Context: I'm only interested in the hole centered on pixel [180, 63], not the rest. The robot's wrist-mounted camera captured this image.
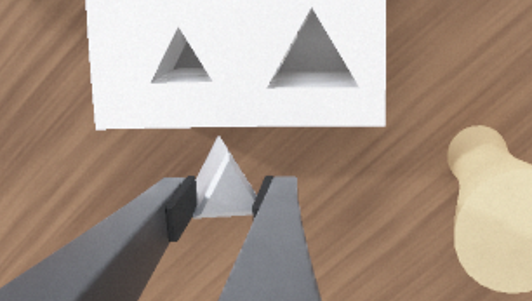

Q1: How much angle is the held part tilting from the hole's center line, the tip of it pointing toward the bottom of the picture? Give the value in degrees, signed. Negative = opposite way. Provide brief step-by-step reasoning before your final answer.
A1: Tip at (220, 166)
50 mm back along its center line: (227, 186)
If it were straight, that would be at (182, 225)
The difference has a component of 36.1 px toward the top of the picture
At about 3.87 px/mm, that's 36.1 / 3.87 = 9.3 mm
Its rear end leans asin(9.3 / 50) = 11° that way, so its tip points toward the bottom of the picture
Final answer: 11
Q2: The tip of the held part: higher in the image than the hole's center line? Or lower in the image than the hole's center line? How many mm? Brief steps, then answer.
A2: Tip at (220, 166), hole at (180, 63)
Gap along the axis ≈ 11.0 mm
Pushed straight in, it lands at (226, 156)
Its miss has a component of 93.8 px toward the bottom of the picture
Scale that way ≈ 3.05 px/mm
Offset = 93.8 / 3.05 = 30.8 mm
Final answer: lower, 30.8 mm
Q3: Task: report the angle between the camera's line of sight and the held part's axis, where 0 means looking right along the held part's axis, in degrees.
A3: 6 deg
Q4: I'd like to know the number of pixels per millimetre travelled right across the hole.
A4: 3.0
